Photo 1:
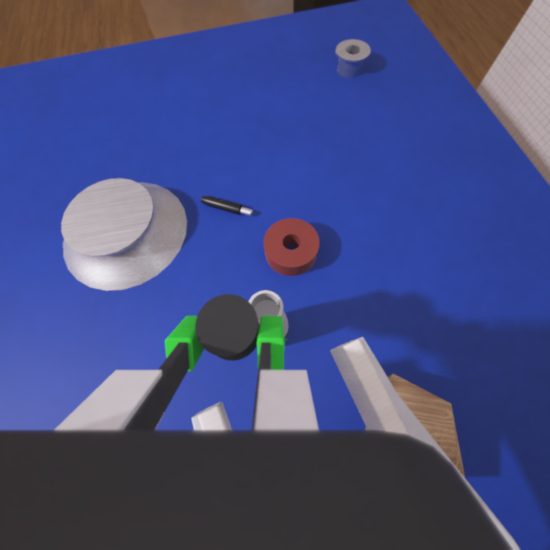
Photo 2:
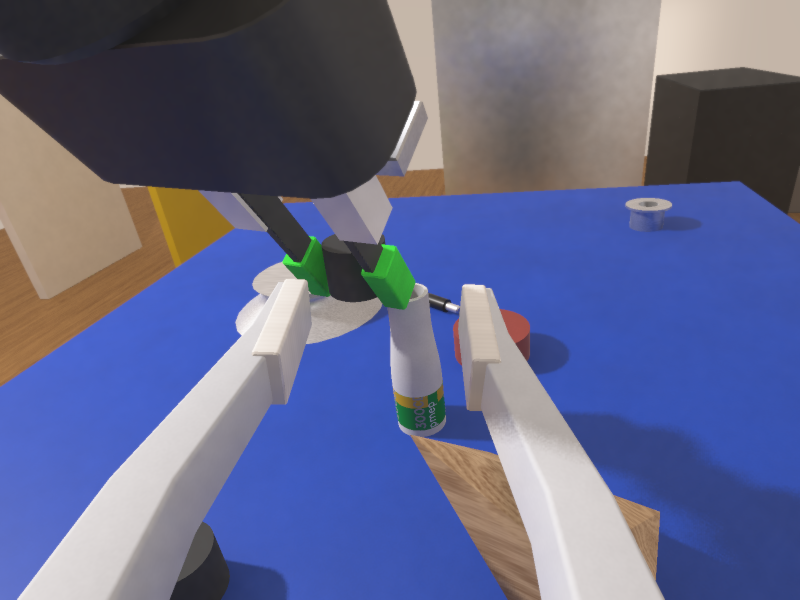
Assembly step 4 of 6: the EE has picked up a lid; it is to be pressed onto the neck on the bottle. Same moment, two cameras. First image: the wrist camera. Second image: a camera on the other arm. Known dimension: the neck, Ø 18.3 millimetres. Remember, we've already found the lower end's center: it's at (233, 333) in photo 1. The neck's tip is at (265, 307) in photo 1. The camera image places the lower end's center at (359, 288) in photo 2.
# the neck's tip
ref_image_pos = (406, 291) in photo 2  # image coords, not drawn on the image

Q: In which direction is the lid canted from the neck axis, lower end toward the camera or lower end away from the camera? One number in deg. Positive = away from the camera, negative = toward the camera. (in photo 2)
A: 2
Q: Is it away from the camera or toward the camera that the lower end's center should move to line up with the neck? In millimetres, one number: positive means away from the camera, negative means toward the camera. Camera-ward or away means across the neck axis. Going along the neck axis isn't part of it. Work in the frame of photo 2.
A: 4.9
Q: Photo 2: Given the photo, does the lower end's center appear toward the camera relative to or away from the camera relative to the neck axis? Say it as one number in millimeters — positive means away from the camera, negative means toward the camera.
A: -4.9
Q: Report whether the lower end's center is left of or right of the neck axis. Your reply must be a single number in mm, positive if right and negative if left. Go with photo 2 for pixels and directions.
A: -19.4
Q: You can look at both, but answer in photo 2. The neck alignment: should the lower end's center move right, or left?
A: right
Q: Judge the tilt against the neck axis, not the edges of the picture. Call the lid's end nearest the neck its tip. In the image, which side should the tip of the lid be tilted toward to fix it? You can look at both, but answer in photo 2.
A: Right
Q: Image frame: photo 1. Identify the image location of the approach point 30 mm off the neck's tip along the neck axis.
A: (259, 287)
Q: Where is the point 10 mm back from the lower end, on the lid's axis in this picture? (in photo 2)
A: (356, 265)
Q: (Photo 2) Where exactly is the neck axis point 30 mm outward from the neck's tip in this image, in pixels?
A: (398, 224)
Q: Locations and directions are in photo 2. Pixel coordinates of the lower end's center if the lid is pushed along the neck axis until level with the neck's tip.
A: (362, 303)
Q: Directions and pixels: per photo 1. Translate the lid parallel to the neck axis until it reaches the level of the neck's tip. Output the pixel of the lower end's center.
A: (236, 335)
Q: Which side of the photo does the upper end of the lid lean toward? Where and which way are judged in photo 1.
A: The right.
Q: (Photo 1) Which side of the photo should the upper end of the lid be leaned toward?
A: The left.
